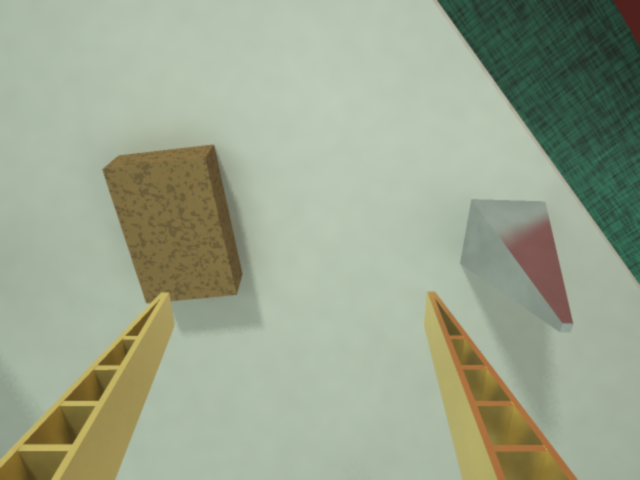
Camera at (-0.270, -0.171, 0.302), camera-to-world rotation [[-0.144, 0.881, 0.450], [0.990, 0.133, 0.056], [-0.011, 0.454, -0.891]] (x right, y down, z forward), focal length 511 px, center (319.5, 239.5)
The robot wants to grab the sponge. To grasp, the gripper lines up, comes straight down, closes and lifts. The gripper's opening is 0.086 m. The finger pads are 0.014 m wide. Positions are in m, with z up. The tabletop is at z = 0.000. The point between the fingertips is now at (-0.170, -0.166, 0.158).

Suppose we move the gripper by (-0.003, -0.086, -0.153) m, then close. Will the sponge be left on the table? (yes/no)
yes

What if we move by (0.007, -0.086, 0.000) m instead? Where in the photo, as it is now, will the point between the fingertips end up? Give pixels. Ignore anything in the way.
(41, 294)

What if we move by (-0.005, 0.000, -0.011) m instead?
(300, 278)

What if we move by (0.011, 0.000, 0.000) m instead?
(294, 334)

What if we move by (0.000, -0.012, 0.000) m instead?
(262, 304)
